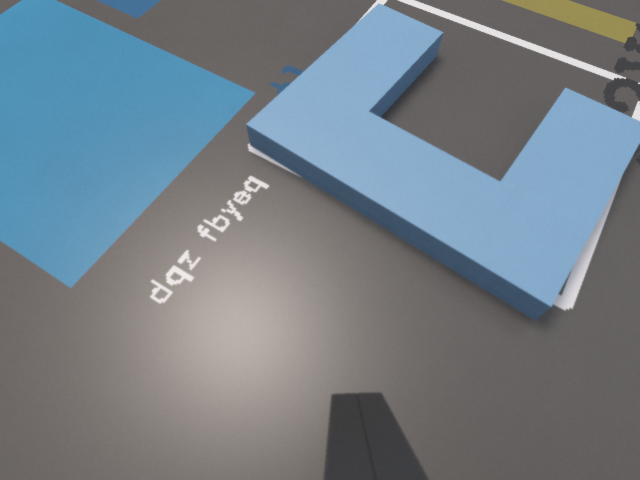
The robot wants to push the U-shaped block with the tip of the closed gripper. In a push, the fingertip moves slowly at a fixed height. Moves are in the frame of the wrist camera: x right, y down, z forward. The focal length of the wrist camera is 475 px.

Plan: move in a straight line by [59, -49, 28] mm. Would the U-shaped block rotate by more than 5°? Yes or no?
Yes

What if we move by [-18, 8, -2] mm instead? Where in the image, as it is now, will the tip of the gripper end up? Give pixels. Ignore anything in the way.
[282, 435]
